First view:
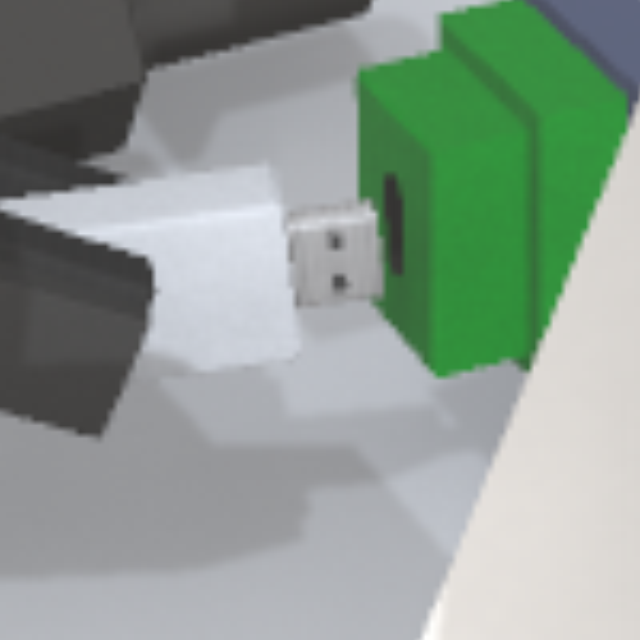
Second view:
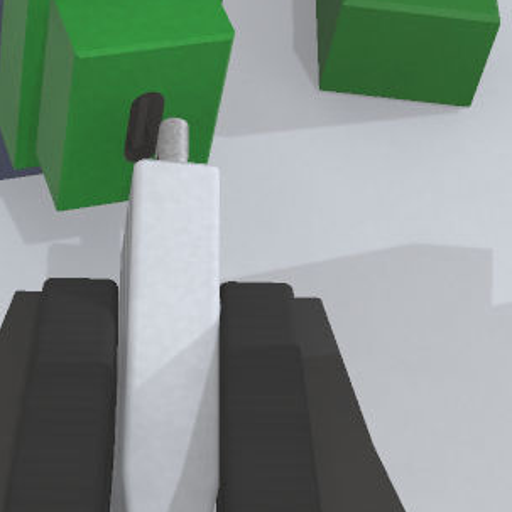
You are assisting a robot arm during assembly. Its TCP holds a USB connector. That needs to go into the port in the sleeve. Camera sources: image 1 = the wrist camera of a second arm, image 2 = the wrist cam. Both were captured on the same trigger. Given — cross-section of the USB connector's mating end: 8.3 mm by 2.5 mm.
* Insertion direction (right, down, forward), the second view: [-0.29, -0.73, 0.61]

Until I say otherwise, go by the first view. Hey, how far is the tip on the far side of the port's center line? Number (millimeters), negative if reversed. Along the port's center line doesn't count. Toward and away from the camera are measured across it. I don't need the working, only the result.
-1.3

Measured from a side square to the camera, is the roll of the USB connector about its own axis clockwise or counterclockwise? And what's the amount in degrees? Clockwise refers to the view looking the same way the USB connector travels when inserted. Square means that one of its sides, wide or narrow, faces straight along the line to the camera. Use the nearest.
Hard to tell from this view: somewhere between 52° clockwise and 24° clockwise. I'd look again from closer, or from another side.
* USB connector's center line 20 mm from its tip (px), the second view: (166, 335)
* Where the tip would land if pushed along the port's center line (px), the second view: (163, 129)
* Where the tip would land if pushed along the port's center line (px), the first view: (404, 241)

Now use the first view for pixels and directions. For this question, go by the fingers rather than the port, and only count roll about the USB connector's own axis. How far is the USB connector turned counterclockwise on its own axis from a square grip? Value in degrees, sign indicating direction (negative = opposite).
-5
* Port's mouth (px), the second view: (144, 128)
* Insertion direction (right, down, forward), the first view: [0.89, -0.19, 0.42]
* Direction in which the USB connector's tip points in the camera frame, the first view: [0.98, -0.13, 0.11]

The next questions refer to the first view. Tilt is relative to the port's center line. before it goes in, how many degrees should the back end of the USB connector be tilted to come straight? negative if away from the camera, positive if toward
+18°

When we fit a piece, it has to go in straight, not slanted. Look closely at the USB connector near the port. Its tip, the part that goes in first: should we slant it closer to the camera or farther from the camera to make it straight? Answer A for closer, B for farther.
B
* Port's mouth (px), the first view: (394, 224)
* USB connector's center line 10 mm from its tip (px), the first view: (249, 266)
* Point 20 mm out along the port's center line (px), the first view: (150, 285)
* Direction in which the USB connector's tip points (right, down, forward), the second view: [0.03, -0.79, 0.61]
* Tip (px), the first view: (379, 247)

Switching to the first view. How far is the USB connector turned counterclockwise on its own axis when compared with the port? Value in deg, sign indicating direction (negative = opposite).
+2
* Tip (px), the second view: (170, 145)
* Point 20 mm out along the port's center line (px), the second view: (216, 301)

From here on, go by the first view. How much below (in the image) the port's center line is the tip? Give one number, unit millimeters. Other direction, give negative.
+1.5

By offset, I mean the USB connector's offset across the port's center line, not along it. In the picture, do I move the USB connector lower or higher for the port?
Move it higher in the picture.

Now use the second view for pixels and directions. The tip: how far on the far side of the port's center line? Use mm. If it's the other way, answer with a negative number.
+1.2

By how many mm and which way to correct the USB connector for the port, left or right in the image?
1.5 mm left

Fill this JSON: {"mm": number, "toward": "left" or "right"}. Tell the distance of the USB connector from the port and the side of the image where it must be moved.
{"mm": 1.5, "toward": "left"}
